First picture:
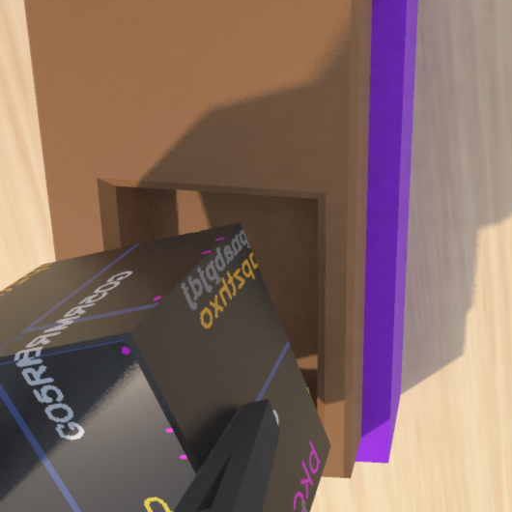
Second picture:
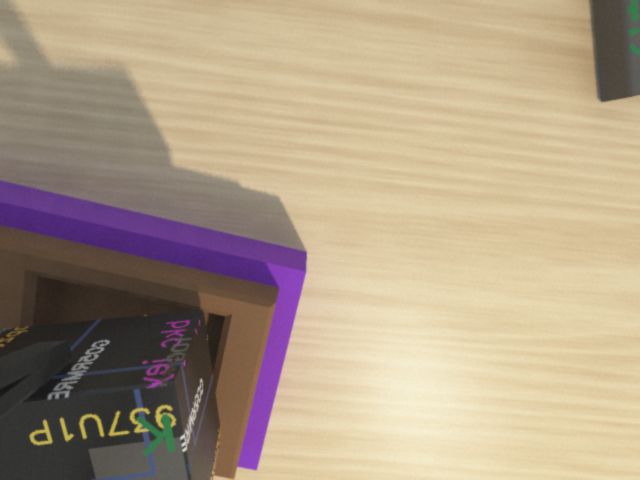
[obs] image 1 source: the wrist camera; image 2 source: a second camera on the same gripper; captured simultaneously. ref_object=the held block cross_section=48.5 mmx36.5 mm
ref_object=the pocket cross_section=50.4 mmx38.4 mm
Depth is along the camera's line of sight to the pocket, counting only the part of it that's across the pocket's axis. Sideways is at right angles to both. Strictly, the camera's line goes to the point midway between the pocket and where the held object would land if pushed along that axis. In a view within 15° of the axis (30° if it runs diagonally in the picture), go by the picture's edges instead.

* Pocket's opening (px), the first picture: (217, 317)
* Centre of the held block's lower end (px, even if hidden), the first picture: (196, 358)
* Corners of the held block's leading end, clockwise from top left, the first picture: (48, 264), (239, 224), (328, 442), (160, 469)
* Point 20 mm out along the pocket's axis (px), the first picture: (161, 380)
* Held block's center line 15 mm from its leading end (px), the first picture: (147, 423)
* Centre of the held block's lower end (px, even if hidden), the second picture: (115, 384)
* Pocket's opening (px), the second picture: (119, 363)
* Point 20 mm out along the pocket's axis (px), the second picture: (77, 409)
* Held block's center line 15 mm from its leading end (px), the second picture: (88, 426)
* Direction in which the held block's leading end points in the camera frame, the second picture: [-0.12, -0.25, 0.96]
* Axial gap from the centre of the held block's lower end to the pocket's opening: 9.1 mm
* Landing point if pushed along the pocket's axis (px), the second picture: (131, 365)
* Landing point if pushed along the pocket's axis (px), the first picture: (218, 331)

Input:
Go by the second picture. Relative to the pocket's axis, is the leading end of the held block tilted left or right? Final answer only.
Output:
Left

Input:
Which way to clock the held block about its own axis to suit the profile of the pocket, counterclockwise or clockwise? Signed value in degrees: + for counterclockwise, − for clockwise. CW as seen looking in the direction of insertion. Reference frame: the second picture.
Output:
-17

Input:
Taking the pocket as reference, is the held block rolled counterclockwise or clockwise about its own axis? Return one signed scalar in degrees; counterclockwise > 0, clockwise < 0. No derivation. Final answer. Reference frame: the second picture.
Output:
17
